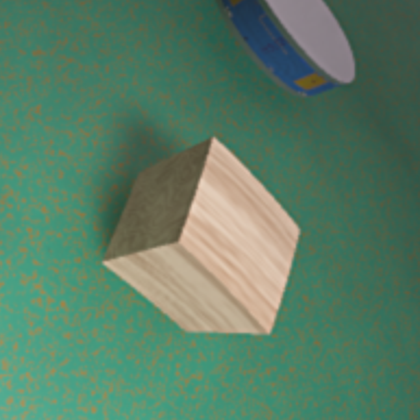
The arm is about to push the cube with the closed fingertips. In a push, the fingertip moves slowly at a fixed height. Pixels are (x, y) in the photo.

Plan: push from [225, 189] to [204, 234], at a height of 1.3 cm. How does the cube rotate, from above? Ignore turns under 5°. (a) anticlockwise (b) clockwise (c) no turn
b
